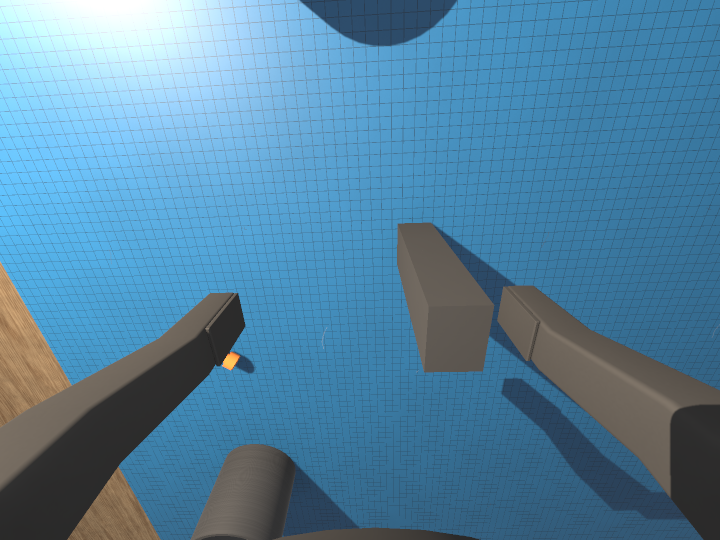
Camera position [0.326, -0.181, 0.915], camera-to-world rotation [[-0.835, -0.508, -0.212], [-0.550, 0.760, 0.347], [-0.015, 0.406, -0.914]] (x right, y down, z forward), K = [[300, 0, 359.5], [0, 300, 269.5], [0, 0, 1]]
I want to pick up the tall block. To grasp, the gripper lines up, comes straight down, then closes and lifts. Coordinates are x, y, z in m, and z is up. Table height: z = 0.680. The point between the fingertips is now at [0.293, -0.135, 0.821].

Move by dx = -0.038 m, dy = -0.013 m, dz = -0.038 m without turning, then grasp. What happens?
It's held firmly, and lifts cleanly.
